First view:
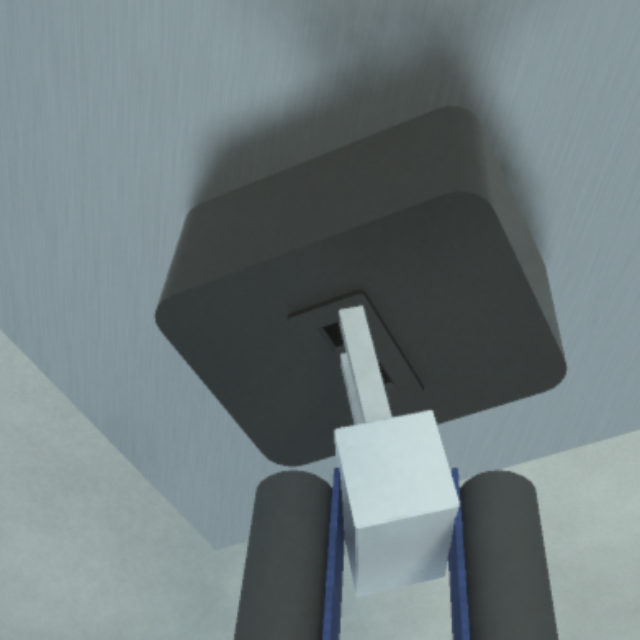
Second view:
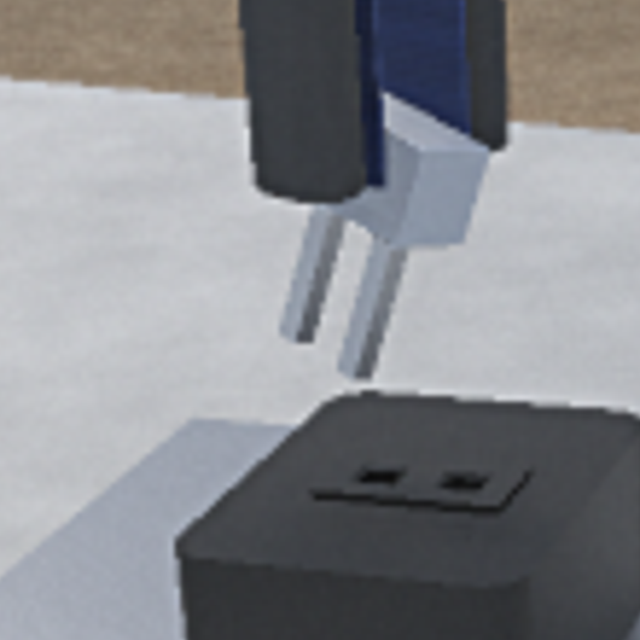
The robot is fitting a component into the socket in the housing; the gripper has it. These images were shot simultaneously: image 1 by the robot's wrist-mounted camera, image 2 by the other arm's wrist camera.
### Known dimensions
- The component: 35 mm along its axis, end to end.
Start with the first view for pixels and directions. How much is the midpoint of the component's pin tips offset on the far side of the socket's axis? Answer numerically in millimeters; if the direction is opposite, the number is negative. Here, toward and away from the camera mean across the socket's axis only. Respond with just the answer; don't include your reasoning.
-17.7
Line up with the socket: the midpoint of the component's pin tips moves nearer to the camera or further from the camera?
further
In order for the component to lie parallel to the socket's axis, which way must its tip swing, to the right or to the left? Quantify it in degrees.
right, 14 deg
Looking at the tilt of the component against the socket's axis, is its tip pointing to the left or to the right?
left
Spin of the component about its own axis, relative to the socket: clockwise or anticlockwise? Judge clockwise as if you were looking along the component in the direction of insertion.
clockwise
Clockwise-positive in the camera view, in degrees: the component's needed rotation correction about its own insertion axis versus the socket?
-24°
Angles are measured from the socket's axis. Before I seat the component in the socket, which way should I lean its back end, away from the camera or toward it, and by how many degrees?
Toward the camera, by 13 degrees.
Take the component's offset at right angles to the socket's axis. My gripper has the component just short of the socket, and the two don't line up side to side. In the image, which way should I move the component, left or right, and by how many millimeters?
Right, 1.2 mm
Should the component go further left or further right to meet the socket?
right
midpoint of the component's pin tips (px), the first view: (351, 337)
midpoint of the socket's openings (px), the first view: (357, 358)
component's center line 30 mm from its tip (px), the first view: (396, 520)
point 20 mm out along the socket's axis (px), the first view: (353, 446)
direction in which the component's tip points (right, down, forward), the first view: [-0.23, -0.76, 0.61]
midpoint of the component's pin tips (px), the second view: (324, 356)
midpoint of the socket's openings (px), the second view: (421, 477)
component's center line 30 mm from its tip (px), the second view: (382, 148)
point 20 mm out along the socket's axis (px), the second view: (412, 335)
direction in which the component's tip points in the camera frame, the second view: [-0.27, 0.86, 0.43]
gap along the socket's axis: 13.4 mm
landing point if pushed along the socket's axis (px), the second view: (331, 448)
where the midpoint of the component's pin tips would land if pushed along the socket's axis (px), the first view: (354, 281)
